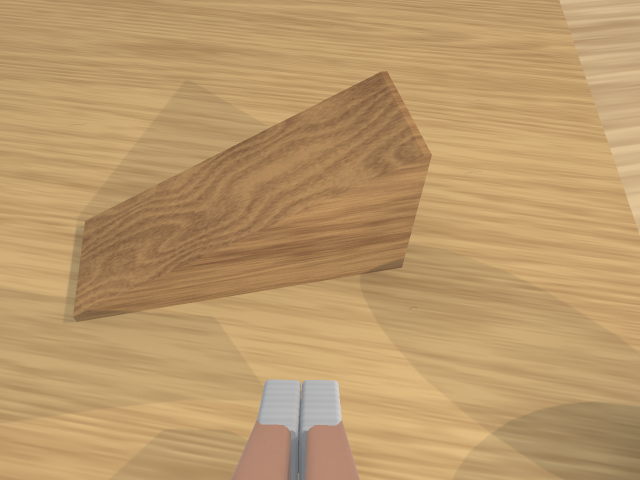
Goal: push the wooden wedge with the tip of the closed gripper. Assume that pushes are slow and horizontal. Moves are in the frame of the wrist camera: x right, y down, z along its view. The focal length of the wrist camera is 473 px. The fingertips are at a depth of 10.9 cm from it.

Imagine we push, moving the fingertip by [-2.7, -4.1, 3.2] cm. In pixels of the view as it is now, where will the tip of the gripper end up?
[215, 234]

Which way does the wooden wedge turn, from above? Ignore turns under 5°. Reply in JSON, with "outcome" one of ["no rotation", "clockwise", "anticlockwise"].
{"outcome": "clockwise"}

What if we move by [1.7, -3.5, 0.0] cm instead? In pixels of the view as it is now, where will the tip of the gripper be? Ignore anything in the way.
[374, 258]

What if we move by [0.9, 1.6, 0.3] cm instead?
[338, 473]

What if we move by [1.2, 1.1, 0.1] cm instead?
[355, 455]
